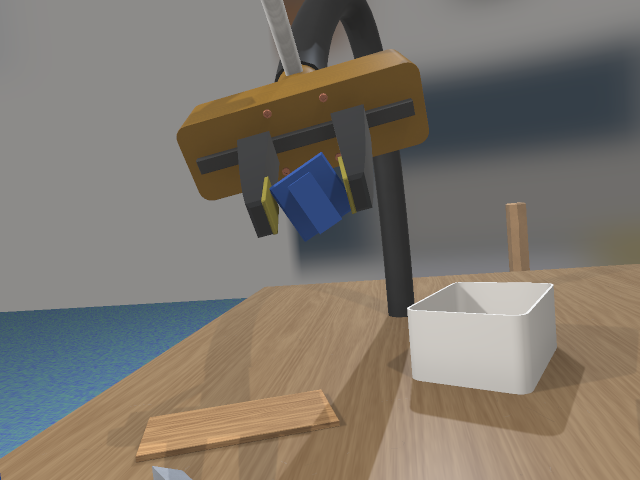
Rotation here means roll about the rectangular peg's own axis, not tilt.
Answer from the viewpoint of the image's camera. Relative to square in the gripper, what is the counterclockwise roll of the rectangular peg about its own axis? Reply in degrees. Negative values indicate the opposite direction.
+19
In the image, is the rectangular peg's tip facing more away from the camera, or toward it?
toward
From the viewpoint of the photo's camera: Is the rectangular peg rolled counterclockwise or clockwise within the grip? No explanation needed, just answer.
counterclockwise
